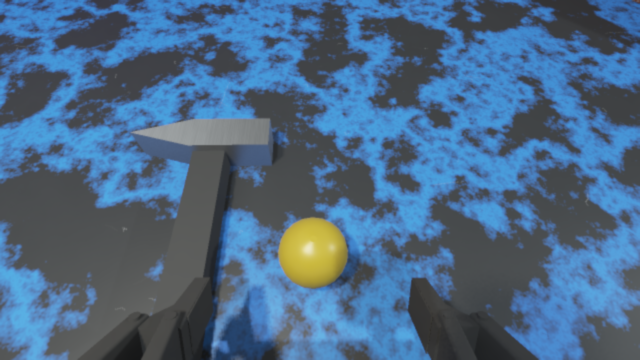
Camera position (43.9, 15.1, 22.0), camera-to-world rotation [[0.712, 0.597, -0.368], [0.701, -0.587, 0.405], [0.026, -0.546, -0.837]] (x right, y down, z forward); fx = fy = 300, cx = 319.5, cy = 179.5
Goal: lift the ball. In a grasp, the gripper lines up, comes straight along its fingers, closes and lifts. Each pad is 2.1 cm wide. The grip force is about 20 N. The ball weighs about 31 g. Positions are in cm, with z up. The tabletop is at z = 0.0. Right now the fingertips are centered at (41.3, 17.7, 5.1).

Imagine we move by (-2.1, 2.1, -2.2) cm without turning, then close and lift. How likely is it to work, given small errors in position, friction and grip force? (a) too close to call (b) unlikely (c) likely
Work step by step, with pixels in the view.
Open fingertips: (230, 253) and (392, 254)
Their height above the table: 2.9 cm
Way in: clear.
The fingers overlap it by 1.7 cm from their tips.
Width at the pads: 4.3 cm
Once gripped, the pads press on it about 20° from head-on.
Weight: about 31 g
Center of mass: (313, 252)
The pads can hold that.
Answer: c

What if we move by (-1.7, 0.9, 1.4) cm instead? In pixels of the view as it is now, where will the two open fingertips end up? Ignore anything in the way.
(199, 252) and (399, 252)

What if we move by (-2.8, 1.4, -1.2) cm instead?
(210, 249) and (380, 250)
